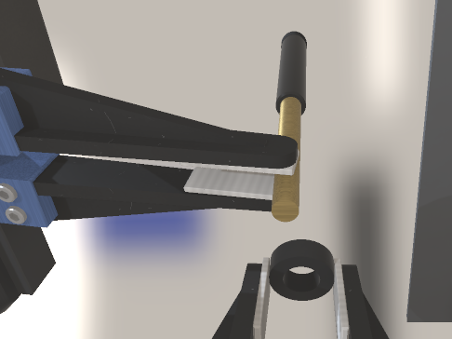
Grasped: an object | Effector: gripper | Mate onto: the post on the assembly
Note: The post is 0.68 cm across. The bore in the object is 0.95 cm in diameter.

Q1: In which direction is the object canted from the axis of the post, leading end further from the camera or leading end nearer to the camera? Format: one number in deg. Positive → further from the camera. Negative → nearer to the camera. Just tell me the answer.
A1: -3
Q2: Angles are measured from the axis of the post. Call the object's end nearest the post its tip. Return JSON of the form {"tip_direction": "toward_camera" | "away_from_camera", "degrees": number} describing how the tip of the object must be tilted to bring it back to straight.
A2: {"tip_direction": "away_from_camera", "degrees": 3}
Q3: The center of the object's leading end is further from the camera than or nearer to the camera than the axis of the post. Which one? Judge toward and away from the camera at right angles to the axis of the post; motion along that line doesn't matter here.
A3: further
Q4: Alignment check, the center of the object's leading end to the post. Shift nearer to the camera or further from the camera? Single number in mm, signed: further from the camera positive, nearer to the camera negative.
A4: -16.2
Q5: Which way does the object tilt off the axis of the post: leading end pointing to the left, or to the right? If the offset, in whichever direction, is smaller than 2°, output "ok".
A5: ok
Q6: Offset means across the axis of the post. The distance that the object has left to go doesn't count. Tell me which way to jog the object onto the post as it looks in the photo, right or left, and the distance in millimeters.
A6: Left, 4.7 millimeters
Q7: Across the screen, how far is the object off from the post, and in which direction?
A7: 4.7 mm to the right
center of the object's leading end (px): (302, 261)
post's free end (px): (285, 211)
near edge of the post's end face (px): (285, 199)
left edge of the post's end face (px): (271, 210)
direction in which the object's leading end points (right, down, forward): [0.04, -0.70, 0.71]
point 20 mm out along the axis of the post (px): (282, 268)
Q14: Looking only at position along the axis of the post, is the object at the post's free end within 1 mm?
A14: yes
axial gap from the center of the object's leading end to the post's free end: 0.5 mm
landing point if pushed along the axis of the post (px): (302, 260)
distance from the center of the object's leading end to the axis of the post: 16.8 mm
